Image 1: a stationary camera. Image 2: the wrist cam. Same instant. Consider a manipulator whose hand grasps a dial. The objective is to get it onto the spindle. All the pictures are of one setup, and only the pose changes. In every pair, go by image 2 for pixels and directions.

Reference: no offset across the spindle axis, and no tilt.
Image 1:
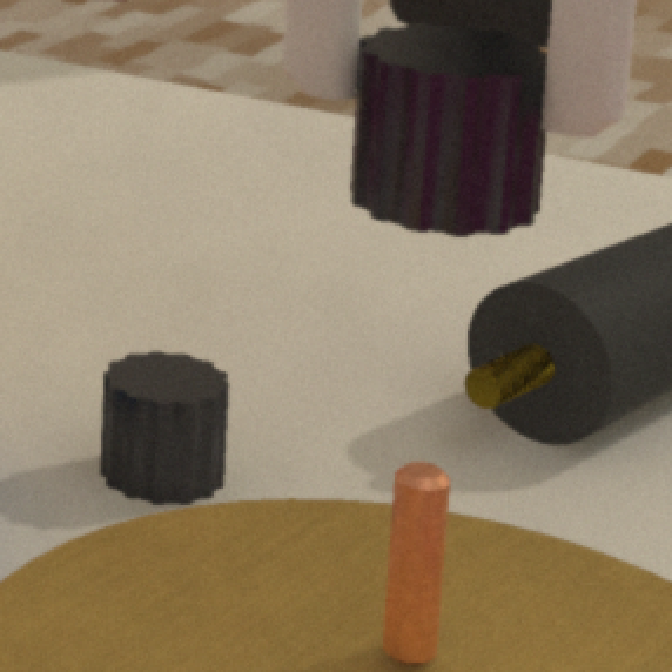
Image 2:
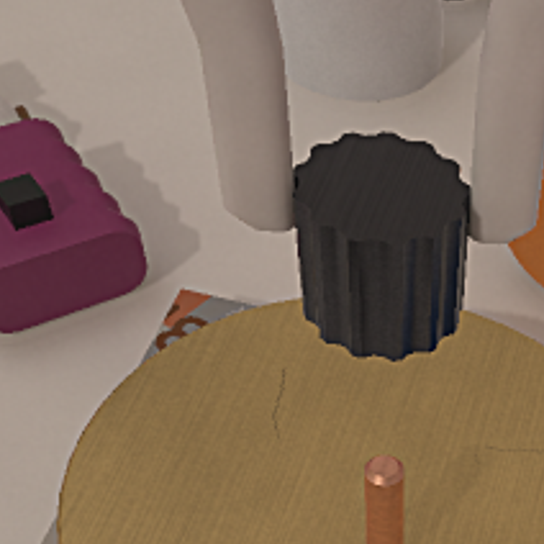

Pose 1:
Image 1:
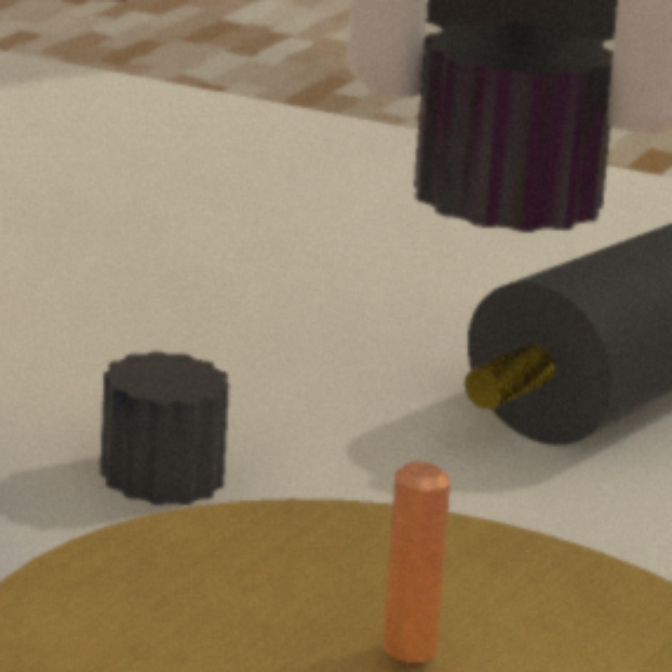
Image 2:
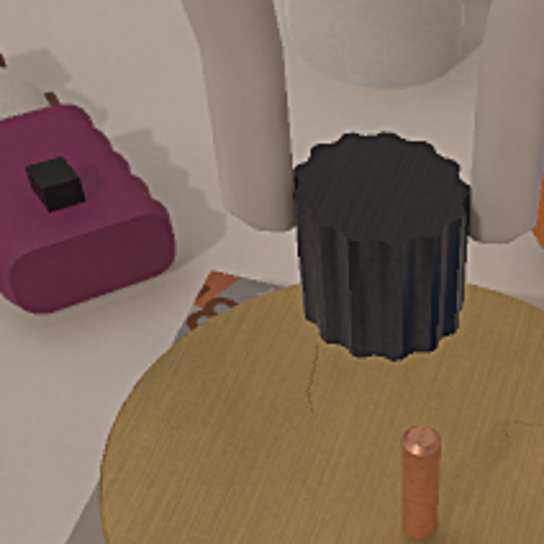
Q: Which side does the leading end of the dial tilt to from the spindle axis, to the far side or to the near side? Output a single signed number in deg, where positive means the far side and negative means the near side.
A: 0

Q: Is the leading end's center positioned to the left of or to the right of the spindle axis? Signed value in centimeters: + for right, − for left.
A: -0.46

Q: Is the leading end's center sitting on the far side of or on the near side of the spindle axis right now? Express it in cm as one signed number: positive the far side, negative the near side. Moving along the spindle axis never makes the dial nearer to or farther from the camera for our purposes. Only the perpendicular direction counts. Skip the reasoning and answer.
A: -0.50
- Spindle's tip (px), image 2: (422, 436)
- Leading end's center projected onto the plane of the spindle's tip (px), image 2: (385, 464)
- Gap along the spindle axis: 2.64 cm

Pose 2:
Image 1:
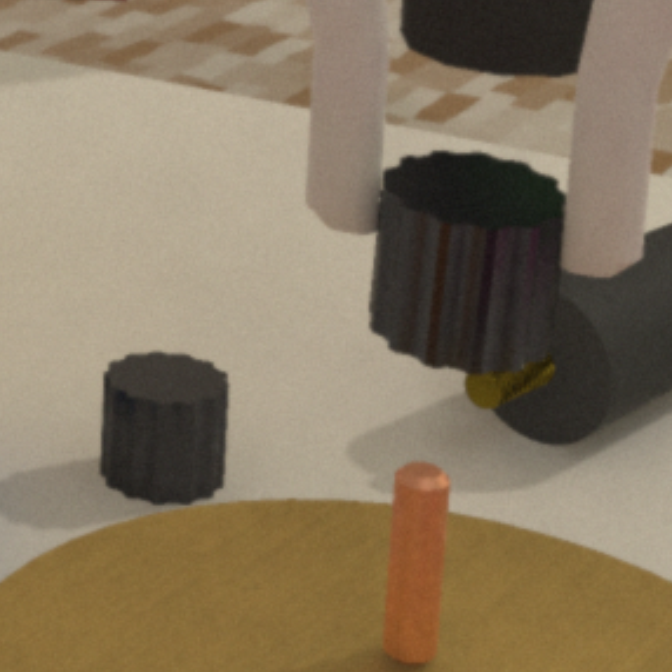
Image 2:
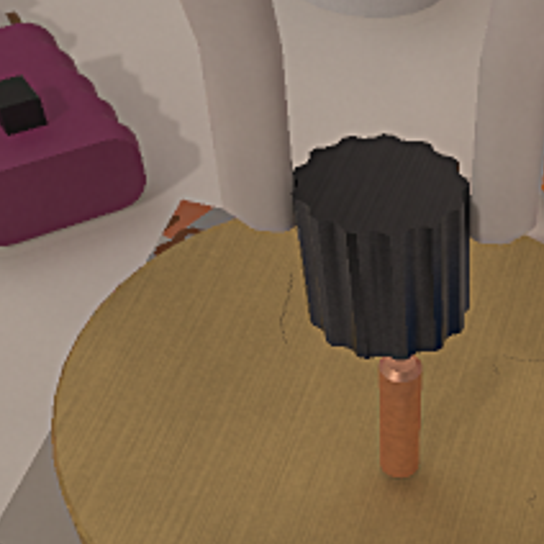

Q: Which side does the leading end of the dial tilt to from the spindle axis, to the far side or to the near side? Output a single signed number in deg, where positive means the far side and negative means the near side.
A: -5

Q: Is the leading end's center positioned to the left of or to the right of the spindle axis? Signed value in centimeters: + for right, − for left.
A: -0.13

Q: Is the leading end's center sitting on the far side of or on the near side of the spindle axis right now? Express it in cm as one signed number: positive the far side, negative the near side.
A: -0.47
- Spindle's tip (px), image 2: (400, 361)
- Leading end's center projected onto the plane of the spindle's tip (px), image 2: (389, 390)
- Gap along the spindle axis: 1.28 cm

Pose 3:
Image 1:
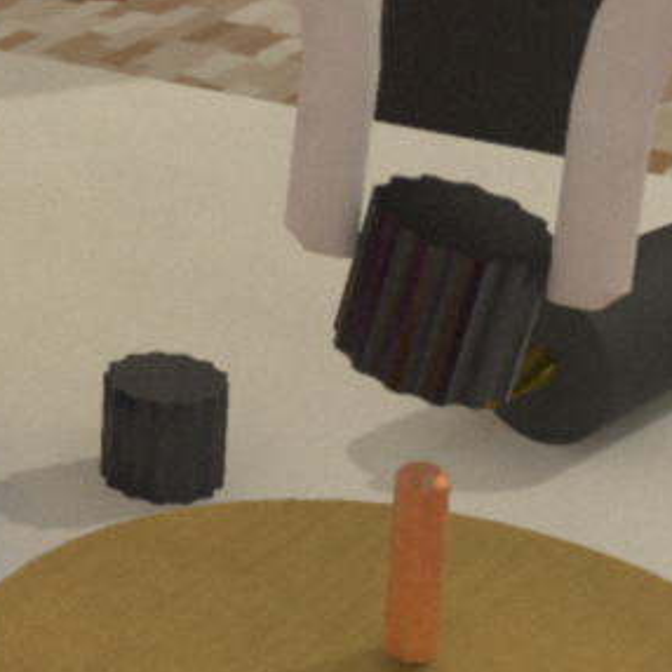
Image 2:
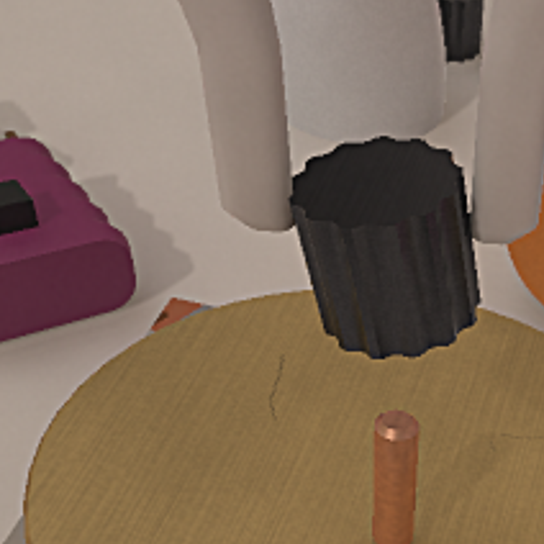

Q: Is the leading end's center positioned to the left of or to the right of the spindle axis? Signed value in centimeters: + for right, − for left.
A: 0.01

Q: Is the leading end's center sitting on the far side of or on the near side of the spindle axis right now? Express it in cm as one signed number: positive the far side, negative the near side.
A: 0.31
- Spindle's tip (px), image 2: (397, 420)
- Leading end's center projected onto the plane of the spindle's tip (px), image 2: (398, 402)
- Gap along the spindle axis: 1.25 cm

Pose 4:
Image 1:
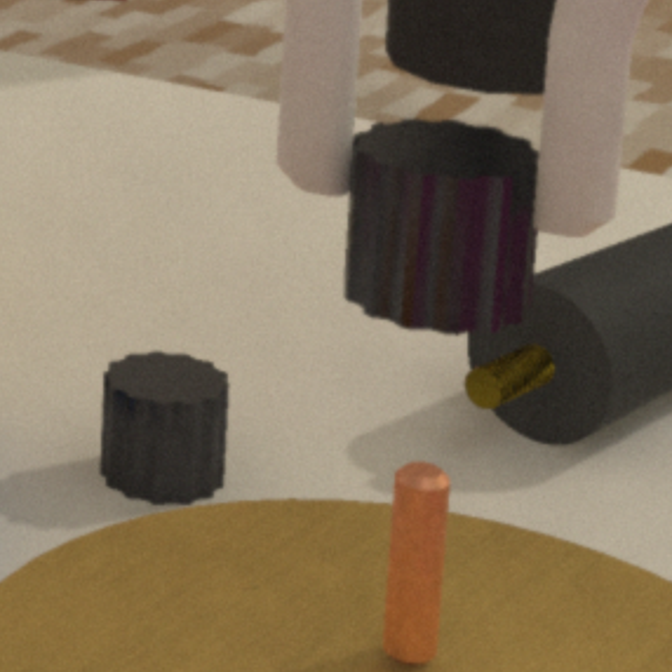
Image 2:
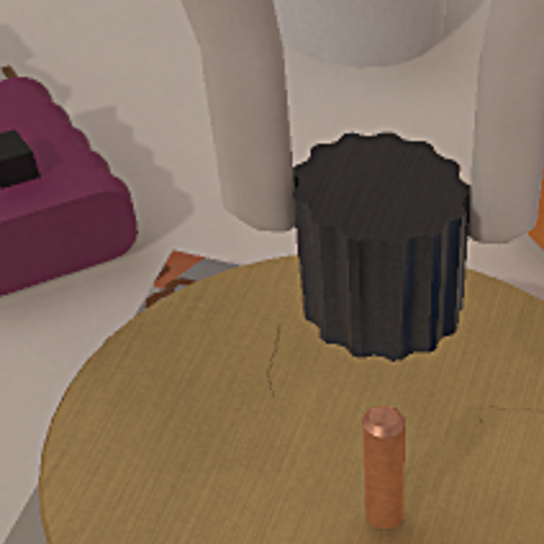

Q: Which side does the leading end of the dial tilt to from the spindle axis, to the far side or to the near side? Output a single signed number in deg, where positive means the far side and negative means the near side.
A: 0

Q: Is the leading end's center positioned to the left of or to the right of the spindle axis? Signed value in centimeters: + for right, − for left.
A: 0.00

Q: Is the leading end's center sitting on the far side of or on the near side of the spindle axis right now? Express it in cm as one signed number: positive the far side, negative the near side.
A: 0.00
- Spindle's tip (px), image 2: (383, 416)
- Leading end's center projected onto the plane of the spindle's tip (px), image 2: (384, 416)
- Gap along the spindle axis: 1.74 cm

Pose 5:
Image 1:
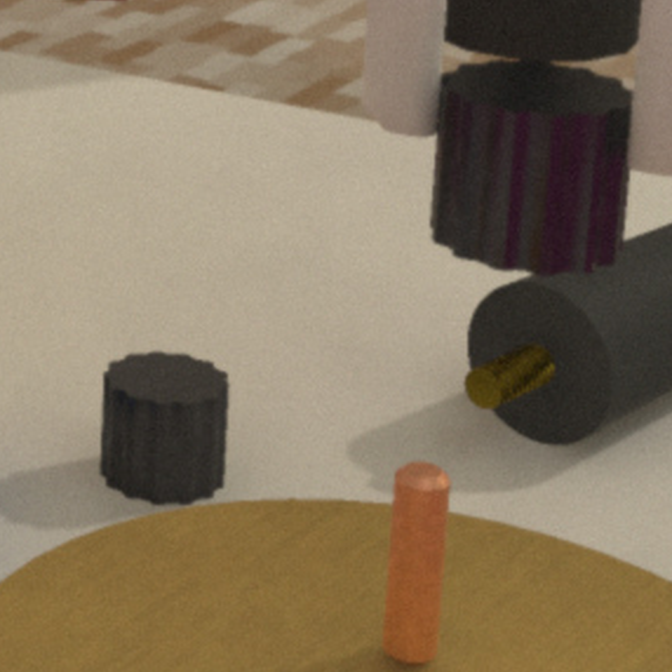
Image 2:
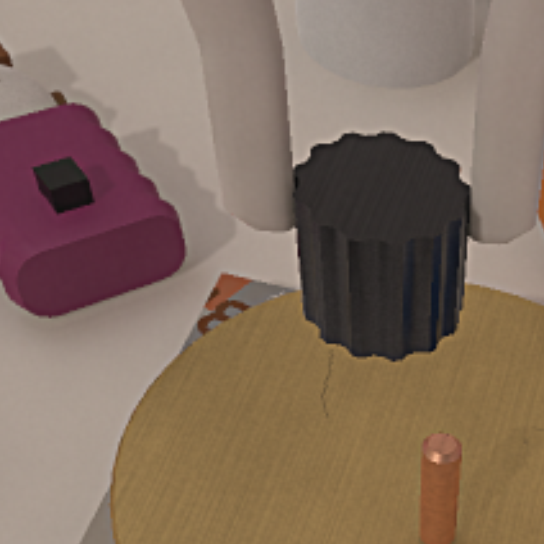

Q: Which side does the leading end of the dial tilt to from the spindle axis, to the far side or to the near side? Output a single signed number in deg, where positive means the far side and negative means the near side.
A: 0

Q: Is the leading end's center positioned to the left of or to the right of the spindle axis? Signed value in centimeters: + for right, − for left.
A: -0.72

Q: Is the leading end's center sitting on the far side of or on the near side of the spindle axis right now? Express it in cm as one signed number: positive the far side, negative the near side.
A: -0.18
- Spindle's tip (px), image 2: (442, 443)
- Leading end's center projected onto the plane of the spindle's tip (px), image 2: (384, 451)
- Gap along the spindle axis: 2.40 cm
